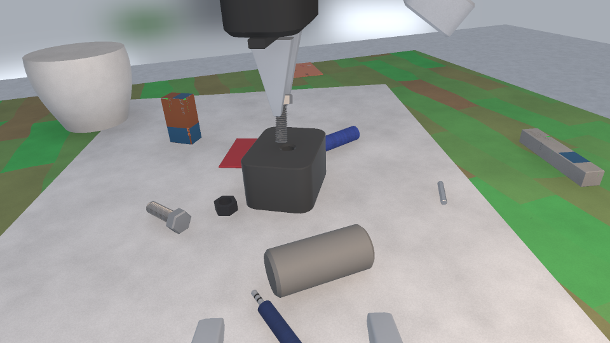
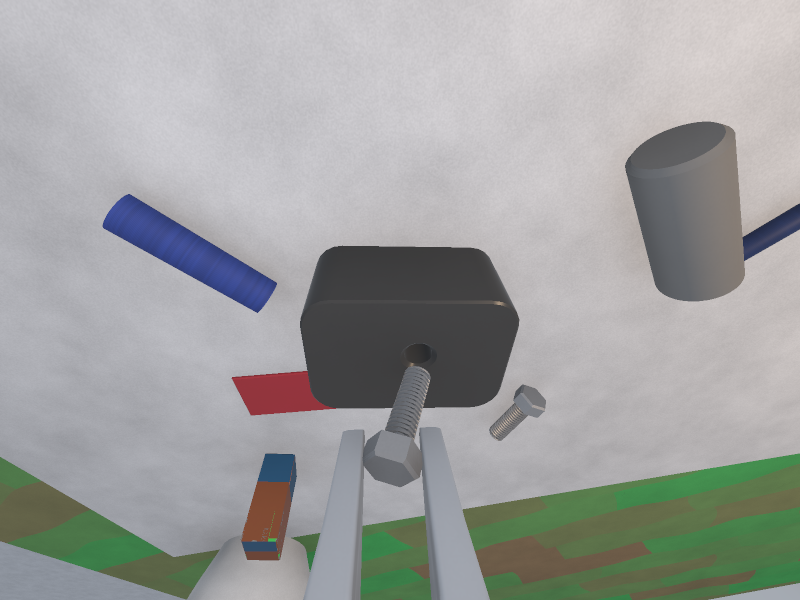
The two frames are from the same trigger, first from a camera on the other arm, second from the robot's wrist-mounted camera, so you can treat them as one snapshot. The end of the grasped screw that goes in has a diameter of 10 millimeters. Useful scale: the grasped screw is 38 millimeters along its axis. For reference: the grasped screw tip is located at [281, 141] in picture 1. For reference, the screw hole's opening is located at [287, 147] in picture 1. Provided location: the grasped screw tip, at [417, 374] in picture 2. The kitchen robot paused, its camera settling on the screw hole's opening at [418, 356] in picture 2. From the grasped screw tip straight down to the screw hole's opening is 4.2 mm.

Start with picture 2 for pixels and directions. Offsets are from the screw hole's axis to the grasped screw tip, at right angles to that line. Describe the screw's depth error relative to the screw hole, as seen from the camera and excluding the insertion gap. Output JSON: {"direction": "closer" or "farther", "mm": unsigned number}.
{"direction": "farther", "mm": 5}
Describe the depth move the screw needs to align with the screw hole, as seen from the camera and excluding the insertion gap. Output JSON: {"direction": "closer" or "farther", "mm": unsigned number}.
{"direction": "closer", "mm": 5}
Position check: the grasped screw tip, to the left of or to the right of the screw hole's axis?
left
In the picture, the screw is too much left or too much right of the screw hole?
Too much left
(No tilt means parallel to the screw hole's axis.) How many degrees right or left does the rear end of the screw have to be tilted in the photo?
17° right.
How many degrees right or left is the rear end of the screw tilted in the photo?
17° left.
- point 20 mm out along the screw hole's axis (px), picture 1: [286, 124]
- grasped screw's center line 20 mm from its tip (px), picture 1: [281, 116]
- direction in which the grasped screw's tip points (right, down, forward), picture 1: [-0.01, 0.98, 0.20]
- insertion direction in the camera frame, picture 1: [0.04, 0.87, 0.48]
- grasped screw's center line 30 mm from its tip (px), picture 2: [395, 447]
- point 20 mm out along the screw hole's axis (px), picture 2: [423, 400]
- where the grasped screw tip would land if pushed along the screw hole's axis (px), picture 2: [416, 366]
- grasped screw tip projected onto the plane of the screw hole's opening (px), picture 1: [281, 146]
